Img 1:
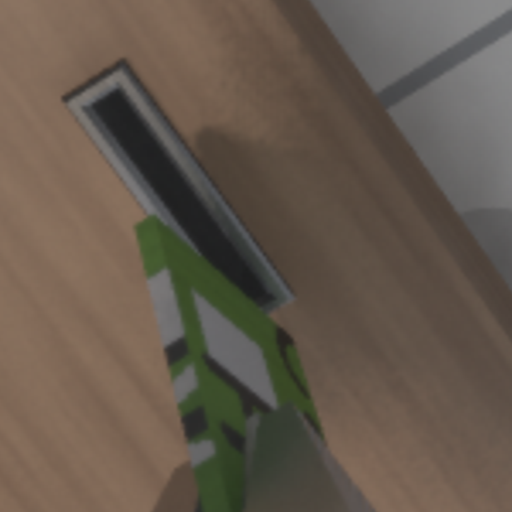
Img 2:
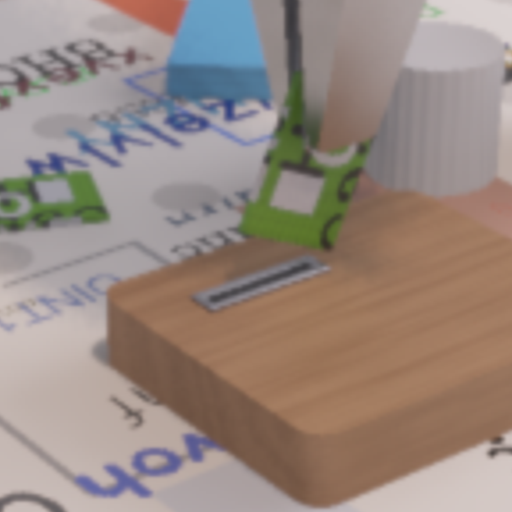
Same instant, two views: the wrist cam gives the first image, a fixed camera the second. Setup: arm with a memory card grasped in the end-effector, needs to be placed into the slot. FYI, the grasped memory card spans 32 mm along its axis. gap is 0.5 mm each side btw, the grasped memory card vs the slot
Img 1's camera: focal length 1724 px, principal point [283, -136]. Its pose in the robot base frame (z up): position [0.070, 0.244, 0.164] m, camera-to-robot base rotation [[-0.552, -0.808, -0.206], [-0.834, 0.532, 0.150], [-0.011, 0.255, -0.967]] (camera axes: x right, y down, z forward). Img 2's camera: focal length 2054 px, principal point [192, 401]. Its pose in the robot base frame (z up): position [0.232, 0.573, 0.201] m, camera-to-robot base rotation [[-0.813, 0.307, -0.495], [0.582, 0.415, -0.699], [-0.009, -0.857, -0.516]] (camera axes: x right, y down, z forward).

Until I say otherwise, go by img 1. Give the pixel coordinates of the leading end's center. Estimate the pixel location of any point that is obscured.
[216, 282]

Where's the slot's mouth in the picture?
[179, 203]

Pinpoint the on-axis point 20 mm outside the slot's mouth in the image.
[162, 311]

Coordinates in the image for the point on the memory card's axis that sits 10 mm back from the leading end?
[241, 370]

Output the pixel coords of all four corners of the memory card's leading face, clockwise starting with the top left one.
[133, 223], [153, 211], [292, 336], [274, 347]

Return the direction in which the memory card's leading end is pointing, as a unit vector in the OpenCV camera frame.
[-0.25, -0.57, 0.78]

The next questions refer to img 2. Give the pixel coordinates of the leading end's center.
[285, 241]

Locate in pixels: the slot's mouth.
[261, 280]

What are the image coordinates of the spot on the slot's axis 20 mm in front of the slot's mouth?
[262, 185]

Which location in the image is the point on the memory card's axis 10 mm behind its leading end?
[303, 193]

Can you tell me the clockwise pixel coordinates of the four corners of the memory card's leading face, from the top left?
[237, 230], [324, 248], [331, 252], [244, 234]

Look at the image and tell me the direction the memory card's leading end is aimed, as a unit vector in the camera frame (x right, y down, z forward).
[-0.33, 0.91, 0.24]

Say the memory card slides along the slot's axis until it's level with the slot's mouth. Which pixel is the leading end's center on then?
[284, 270]

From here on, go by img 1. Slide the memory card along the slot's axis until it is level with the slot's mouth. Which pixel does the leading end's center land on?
[219, 249]

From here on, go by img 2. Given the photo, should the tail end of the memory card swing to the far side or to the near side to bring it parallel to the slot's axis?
Near side

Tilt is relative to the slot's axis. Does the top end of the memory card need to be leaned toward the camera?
Yes

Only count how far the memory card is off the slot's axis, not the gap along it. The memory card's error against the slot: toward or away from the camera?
Away

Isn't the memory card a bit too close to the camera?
No

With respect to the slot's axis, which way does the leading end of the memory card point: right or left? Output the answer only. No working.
Left

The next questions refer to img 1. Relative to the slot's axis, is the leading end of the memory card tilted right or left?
Left

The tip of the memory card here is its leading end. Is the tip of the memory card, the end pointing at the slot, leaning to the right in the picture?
No
